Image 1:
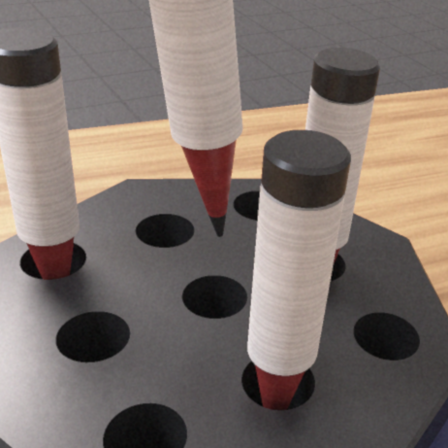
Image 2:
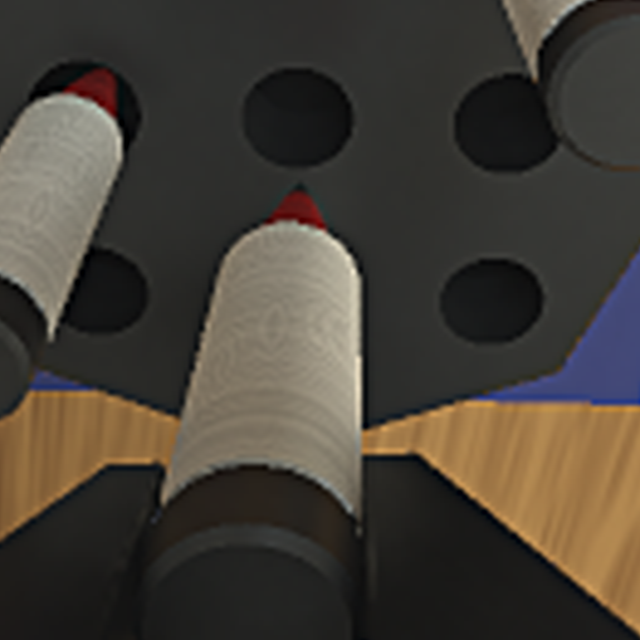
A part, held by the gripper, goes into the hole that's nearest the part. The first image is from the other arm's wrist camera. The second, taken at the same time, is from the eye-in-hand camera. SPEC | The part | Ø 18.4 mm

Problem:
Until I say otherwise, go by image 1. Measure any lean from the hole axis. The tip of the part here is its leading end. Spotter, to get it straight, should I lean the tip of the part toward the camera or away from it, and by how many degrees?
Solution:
Toward the camera, 4°
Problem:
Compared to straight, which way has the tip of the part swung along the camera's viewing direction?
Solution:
Away from the camera
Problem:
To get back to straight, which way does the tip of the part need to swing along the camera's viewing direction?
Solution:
Toward the camera
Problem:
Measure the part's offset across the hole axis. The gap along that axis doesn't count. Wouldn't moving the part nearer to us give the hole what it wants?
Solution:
Yes
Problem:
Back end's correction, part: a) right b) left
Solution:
a
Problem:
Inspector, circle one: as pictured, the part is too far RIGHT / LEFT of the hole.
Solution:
Right
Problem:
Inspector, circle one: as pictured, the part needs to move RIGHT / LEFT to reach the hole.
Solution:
Left
